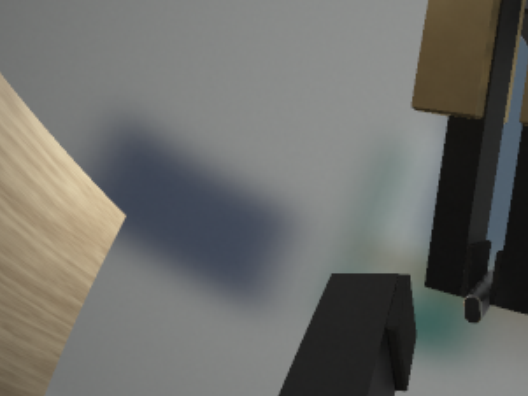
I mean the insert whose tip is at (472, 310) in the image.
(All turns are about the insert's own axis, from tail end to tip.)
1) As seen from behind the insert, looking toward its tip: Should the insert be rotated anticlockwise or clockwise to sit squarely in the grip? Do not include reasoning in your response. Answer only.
anticlockwise
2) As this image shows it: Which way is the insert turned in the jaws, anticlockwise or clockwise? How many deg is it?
anticlockwise, 7°
